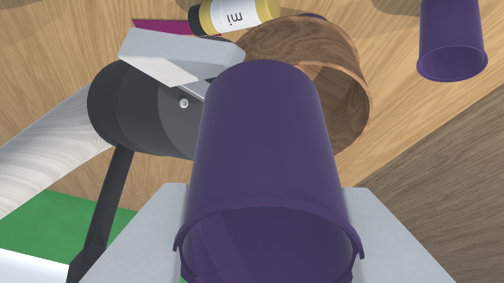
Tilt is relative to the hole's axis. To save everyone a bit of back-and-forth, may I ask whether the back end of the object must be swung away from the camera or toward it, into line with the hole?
Away
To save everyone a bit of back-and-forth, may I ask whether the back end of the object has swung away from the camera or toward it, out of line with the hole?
Toward
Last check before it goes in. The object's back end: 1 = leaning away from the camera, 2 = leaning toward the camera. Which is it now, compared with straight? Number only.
2
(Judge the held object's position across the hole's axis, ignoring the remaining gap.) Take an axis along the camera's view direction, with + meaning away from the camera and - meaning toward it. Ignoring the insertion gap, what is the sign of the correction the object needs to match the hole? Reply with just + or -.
+
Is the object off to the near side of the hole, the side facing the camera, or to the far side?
near
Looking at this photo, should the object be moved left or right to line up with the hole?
It should be moved right.
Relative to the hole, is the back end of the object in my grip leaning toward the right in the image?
No
